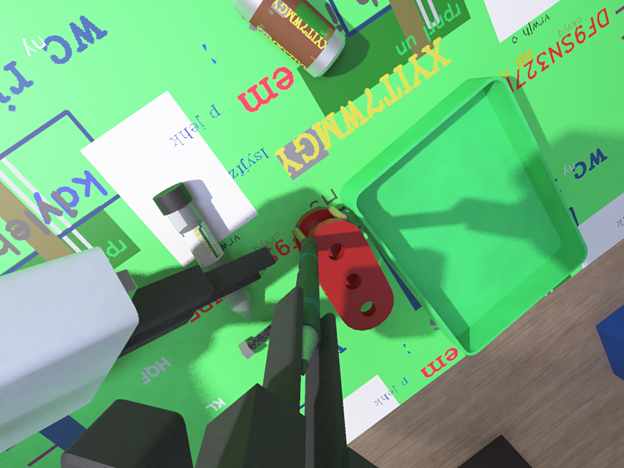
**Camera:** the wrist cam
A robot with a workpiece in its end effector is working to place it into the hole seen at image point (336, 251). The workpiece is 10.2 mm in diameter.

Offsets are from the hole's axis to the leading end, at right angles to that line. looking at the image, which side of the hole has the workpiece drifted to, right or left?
left
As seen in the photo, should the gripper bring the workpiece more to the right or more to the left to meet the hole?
It should bring it more to the right.
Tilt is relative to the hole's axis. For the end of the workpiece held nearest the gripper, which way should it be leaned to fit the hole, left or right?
right
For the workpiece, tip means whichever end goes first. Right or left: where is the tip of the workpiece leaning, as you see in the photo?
right
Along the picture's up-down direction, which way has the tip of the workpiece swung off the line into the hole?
Downward
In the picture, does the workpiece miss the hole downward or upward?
It misses upward in the picture.
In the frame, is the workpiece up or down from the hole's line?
It's up from the line in the frame.
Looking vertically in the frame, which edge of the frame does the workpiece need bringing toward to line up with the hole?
The bottom edge
